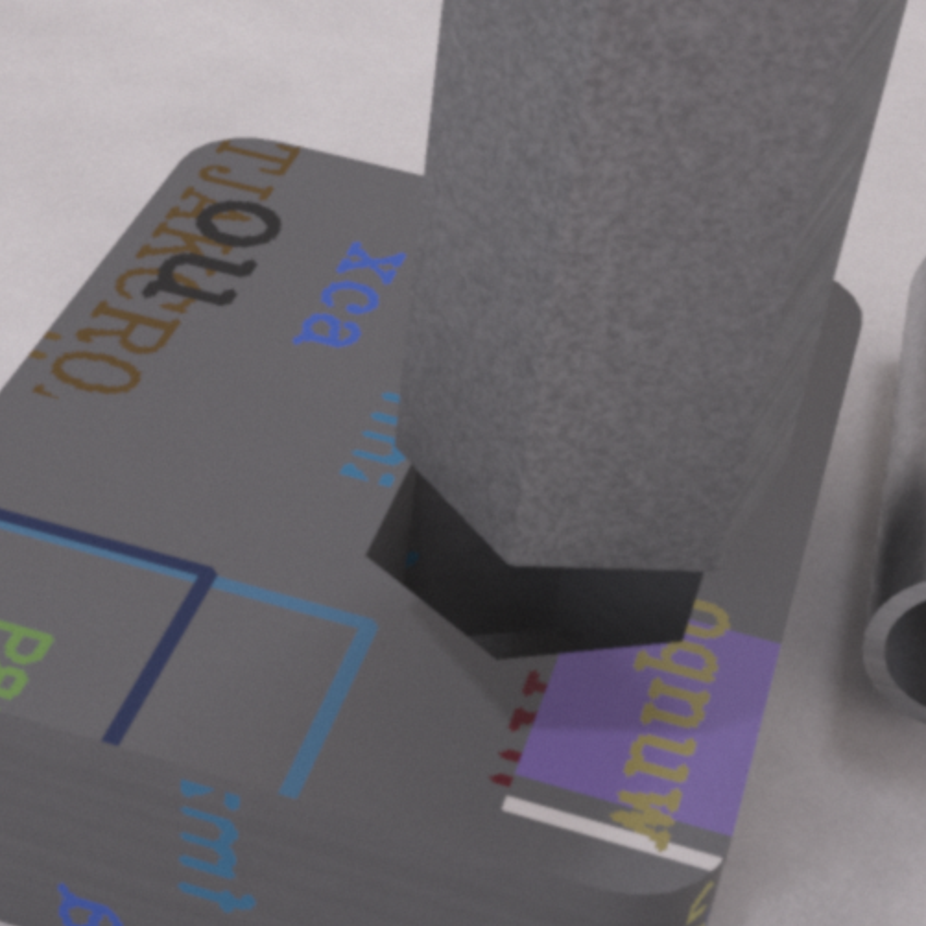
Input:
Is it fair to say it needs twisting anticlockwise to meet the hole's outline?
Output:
Yes

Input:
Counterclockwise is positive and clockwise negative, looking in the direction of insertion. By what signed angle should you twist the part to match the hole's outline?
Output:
+10°

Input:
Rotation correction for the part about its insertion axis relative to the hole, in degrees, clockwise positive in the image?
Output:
-10

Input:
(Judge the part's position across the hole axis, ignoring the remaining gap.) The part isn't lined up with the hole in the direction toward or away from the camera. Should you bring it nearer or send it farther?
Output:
Farther

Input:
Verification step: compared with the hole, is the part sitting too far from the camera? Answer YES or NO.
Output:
NO

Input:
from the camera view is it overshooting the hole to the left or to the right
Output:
to the right

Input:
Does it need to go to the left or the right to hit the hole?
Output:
left
